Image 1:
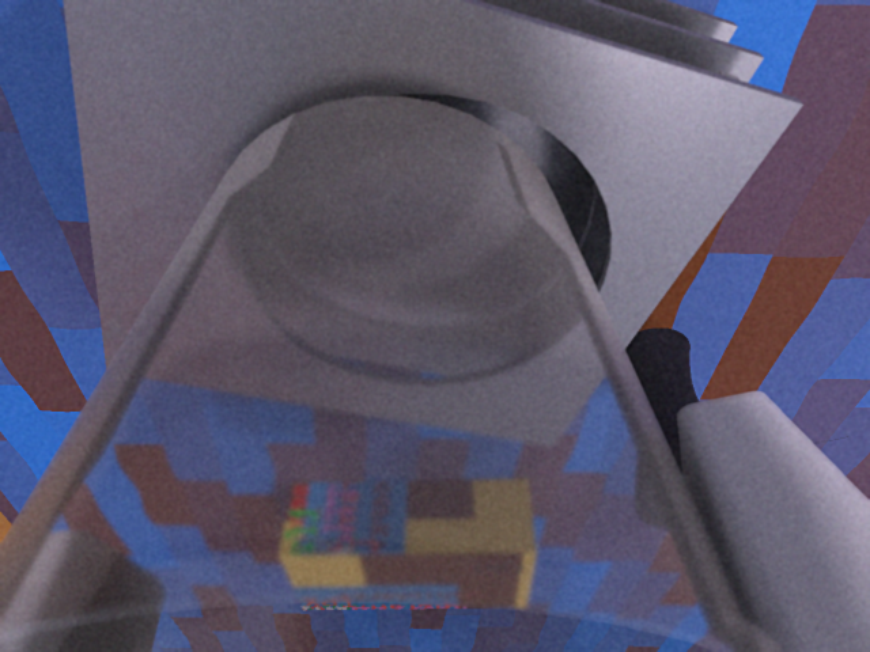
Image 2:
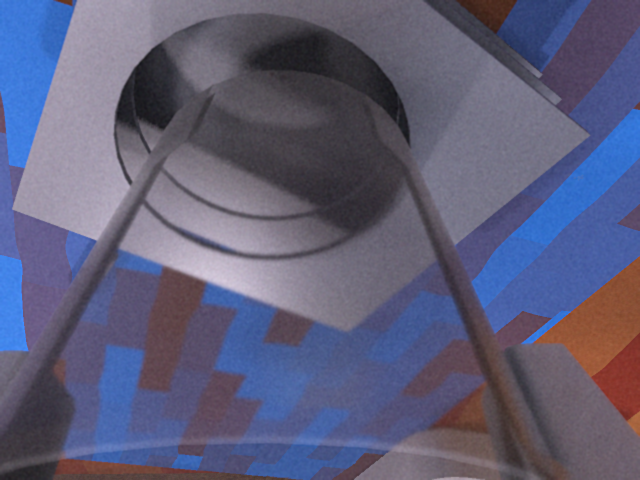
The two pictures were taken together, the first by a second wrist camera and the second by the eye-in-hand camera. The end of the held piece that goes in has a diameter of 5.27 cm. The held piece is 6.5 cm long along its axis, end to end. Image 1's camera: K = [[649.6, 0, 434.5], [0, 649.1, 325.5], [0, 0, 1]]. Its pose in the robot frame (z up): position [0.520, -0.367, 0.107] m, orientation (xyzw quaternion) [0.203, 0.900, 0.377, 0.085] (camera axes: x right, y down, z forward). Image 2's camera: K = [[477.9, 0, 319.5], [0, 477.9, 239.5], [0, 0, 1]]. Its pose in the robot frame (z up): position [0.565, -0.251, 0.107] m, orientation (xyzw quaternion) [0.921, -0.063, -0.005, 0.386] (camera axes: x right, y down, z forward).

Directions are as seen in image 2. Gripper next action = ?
Move the held piece 4.4 mm left and 5.0 mm toward the camera. Then guide it straight in.

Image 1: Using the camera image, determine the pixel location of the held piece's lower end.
(389, 260)

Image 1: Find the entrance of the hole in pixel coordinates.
(424, 268)

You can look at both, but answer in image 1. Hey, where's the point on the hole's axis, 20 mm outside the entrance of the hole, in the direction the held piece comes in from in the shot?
(423, 362)

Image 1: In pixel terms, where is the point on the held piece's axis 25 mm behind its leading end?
(383, 387)

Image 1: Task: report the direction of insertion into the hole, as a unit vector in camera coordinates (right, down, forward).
[0.00, -0.71, 0.70]

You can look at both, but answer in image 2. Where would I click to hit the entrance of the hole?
(266, 163)

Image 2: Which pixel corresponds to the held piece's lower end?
(286, 191)

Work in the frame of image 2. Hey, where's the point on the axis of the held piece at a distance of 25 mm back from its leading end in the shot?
(281, 285)

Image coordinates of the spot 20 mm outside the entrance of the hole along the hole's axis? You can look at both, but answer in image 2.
(261, 231)

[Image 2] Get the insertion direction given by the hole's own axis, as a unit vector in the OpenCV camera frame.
[-0.04, -0.71, 0.70]

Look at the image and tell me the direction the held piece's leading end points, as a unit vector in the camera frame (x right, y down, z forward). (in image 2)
[-0.02, -0.71, 0.70]

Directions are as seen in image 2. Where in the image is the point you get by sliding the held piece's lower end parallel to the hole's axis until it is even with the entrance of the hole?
(286, 183)

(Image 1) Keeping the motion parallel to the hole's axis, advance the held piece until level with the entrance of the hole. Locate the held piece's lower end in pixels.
(390, 249)
